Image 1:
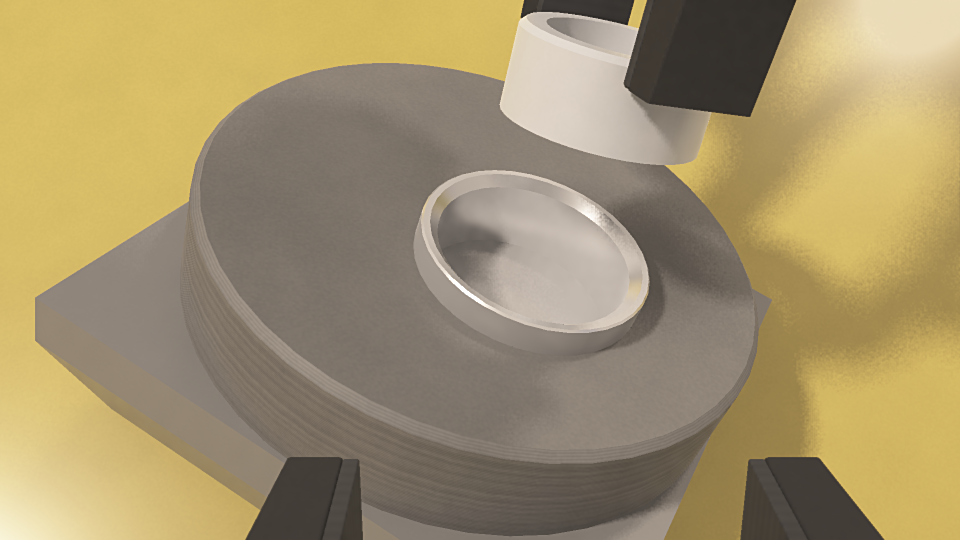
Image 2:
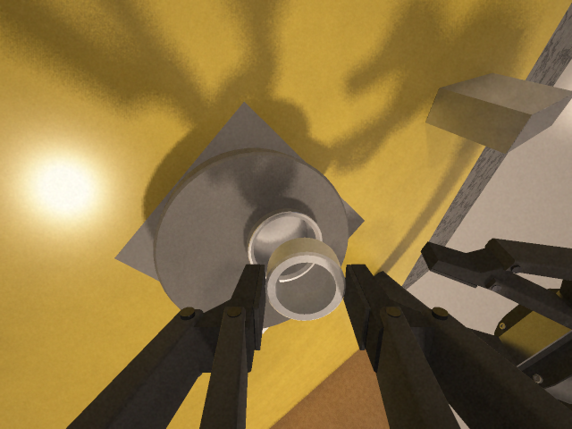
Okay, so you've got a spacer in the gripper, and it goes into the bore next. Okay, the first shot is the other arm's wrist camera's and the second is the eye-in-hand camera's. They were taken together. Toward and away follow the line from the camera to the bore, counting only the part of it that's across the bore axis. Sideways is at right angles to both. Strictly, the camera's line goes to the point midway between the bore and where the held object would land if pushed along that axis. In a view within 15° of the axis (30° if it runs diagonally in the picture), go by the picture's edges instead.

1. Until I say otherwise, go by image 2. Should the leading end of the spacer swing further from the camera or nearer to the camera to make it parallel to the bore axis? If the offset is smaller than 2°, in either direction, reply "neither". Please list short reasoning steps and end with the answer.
Leading end at [303, 270]
10 mm back along its center line: [304, 281]
If it were straight, that would be at [310, 281]
The difference has a component of 2.5 px nearer to the camera
At about 1.66 px/mm, that's 2.5 / 1.66 = 1.5 mm
Its tail end leans asin(1.5 / 10) = 9° that way, so its leading end points further from the camera
Answer: nearer

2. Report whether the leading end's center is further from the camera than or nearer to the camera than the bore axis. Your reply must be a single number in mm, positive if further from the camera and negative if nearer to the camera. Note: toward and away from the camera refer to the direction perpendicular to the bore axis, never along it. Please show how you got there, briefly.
Image 2: leading end at [303, 270], bore at [286, 248]
Image 1: leading end at [598, 126], bore at [538, 243]
Let g be the gap along the axis, d the offset away from image 2's camera, and s the offset to the right in image 2
s ≈ 1.0 mm
In image 2 it looks 13.9 mm out along the axis: 0.53 g + 0.85 d - 0.01 s = 13.9
In image 1 it looks 23.8 mm out along the axis: 0.81 g - 0.52 d - 0.28 s = 23.8
Solving: g = 28.7 mm, d = -1.6 mm
Answer: -1.6

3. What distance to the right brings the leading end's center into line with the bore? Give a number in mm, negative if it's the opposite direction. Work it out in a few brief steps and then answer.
Leading end at [303, 270], bore at [286, 248]
Gap along the axis ≈ 28.9 mm
Pushed straight in, it lands at [287, 245]
Its miss has a component of 1.7 px to the right
Scale that way ≈ 1.63 px/mm
Offset = 1.7 / 1.63 = 1.0 mm
Answer: -1.0

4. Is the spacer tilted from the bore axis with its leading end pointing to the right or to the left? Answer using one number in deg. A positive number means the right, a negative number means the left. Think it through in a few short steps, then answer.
Leading end at [303, 270]
10 mm back along its center line: [304, 281]
If it were straight, that would be at [310, 281]
The difference has a component of 5.1 px to the left
At about 2.1 px/mm, that's 5.1 / 2.1 = 2.4 mm
Its tail end leans asin(2.4 / 10) = 14° that way, so its leading end points to the right
Answer: 14
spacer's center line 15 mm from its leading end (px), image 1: [621, 45]
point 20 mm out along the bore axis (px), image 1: [572, 164]
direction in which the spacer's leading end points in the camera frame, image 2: [0.00, -0.33, 0.95]
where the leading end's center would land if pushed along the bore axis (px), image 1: [546, 244]
